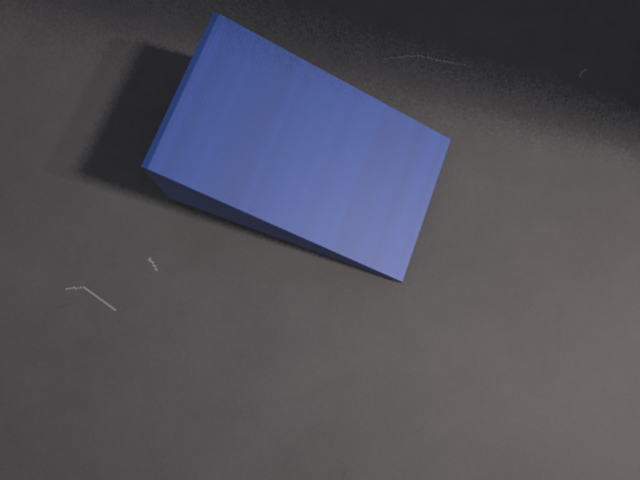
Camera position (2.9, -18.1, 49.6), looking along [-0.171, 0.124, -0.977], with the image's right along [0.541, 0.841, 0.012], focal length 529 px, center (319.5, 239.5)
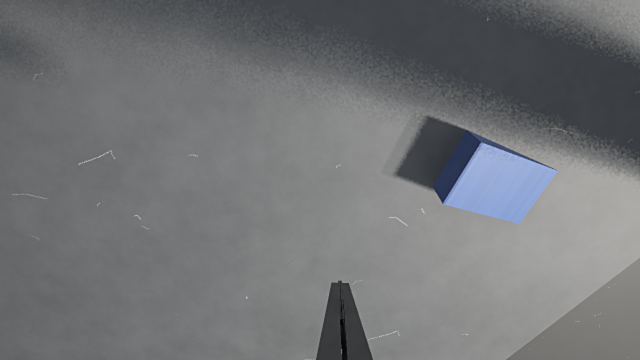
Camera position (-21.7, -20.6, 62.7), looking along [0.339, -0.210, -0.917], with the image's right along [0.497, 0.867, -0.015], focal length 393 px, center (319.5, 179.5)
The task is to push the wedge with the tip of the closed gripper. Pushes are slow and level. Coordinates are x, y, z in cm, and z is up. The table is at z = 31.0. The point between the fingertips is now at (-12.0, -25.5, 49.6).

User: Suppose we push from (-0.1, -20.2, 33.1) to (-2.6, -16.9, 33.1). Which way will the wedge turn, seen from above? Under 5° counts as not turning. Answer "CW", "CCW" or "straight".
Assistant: straight
